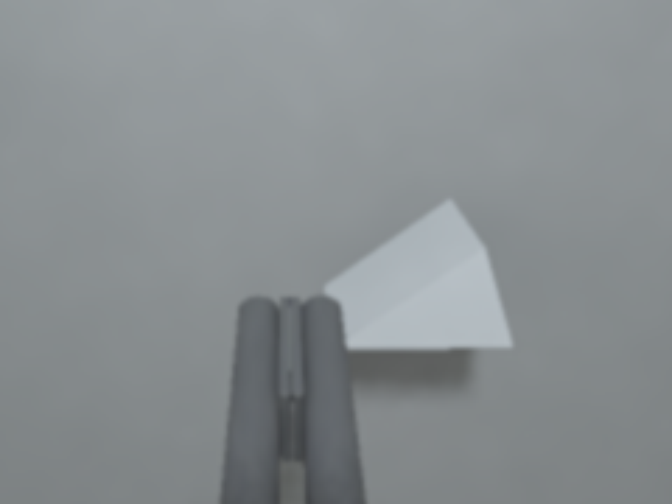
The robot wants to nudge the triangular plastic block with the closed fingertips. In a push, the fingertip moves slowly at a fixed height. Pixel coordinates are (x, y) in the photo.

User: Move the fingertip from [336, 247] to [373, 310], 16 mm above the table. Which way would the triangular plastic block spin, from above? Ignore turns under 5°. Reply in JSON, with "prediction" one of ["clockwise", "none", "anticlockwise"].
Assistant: {"prediction": "anticlockwise"}
